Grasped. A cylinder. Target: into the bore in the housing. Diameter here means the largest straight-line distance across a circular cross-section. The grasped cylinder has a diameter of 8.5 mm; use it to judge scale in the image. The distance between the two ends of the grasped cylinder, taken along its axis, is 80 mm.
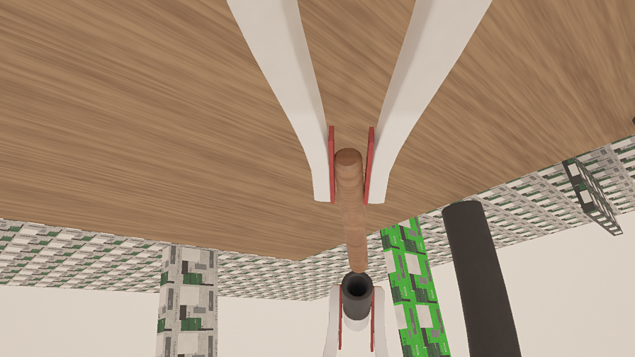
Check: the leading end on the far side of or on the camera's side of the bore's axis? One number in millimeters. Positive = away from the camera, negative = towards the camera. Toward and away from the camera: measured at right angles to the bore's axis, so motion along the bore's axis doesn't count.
+5.6
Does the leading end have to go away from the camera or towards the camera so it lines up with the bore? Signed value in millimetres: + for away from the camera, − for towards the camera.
-5.6
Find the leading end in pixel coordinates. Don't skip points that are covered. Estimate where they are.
(358,264)
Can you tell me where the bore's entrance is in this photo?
(357,285)
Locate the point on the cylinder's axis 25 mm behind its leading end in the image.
(356,240)
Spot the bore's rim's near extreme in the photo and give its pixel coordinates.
(356,295)
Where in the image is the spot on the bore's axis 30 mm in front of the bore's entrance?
(357,259)
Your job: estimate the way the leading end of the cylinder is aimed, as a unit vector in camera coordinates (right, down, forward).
[0.13, 0.57, 0.81]
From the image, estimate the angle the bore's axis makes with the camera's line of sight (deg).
20
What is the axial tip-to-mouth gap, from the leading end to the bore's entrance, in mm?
11.2
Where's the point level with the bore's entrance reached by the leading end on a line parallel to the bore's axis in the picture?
(358,274)
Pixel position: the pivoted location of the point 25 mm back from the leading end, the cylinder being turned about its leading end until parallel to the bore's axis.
(359,240)
